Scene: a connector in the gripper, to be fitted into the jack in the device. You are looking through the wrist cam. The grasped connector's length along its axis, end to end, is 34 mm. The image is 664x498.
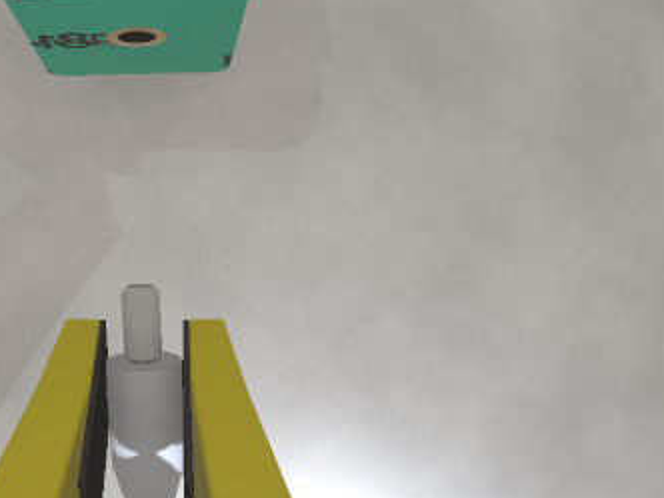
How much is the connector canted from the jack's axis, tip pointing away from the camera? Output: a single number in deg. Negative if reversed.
-10
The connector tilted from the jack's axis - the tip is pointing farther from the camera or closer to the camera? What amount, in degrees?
10° closer
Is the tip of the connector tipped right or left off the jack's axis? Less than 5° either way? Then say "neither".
neither
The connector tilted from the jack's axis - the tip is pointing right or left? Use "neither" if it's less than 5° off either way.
neither
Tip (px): (140,286)
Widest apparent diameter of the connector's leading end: 27 px
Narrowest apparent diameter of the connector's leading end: 5 px
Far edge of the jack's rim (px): (136,43)
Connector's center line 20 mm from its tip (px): (146,418)
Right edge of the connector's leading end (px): (153,285)
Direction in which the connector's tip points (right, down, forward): [-0.04, -0.99, -0.17]
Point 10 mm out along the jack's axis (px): (137,102)
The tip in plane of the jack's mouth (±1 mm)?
No
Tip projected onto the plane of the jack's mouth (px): (136,37)
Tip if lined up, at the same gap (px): (140,285)
